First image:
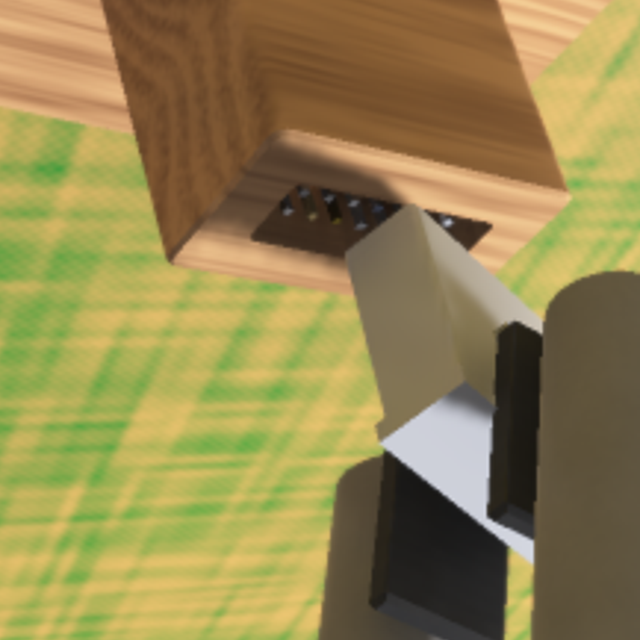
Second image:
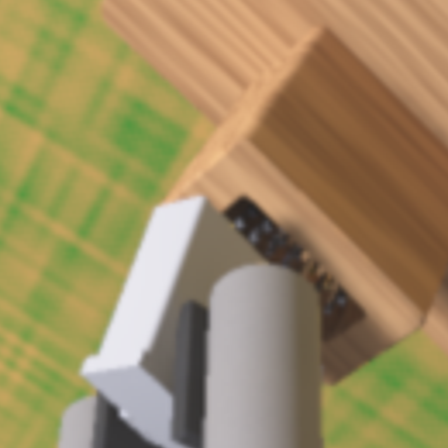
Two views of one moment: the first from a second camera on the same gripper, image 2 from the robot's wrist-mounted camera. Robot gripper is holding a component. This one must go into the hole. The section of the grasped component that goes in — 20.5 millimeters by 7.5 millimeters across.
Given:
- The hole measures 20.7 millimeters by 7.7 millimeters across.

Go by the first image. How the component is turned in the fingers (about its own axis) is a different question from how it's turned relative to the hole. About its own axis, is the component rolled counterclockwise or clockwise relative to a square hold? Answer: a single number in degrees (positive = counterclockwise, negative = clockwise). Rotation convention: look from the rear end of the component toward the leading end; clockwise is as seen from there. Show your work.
Across its leading end, its midline runs from (418, 320) to (488, 268)
Square in the fingers, that would run from (427, 326) to (478, 262)
So it's rolled about 17° clockwise
Answer: -17
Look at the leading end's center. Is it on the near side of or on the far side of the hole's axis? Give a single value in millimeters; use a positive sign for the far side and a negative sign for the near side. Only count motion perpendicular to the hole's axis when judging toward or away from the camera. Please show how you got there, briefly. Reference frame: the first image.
The first image: leading end at (452, 295), hole at (374, 231)
The second image: leading end at (231, 255), hole at (286, 269)
Let g be the gap along the axis, d the offset away from the first image's camera, and s the offset to the right in the first image
s ≈ 4.6 mm
In the first image it looks 7.0 mm out along the axis: 0.84 g + 0.54 d - 0.01 s = 7.0
In the second image it looks 1.7 mm out along the axis: 0.61 g - 0.7 d + 0.37 s = 1.7
Solving: g = 5.4 mm, d = 4.7 mm
Answer: +4.7
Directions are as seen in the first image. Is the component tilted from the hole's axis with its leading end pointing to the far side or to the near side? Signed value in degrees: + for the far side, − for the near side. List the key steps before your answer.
If it were straight, the component would be seen about 60° from end-on
It's seen about 40° from end-on
Its rear end leans 60 - 40 = 20° to the near side, so its leading end points to the far side
Answer: +20
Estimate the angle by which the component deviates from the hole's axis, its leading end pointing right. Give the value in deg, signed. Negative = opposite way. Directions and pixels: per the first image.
+1
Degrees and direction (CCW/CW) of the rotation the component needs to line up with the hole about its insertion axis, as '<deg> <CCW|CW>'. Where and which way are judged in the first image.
19 CCW
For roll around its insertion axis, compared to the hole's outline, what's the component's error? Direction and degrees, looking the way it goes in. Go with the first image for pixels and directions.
Clockwise 19°
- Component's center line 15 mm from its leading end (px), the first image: (489, 414)
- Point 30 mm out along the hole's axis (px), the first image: (474, 551)
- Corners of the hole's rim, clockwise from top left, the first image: (297, 182), (496, 224), (443, 276), (246, 240)
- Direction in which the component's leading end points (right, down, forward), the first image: [-0.15, -0.69, 0.71]
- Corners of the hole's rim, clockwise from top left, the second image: (203, 226), (244, 191), (369, 314), (326, 344)
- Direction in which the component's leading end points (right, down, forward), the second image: [0.33, -0.84, 0.44]
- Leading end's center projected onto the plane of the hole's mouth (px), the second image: (246, 231)
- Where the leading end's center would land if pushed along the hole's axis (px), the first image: (435, 243)
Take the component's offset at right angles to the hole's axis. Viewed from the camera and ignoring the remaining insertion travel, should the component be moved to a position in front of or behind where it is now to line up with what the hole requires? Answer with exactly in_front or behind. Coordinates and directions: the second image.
behind
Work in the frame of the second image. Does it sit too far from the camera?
No.
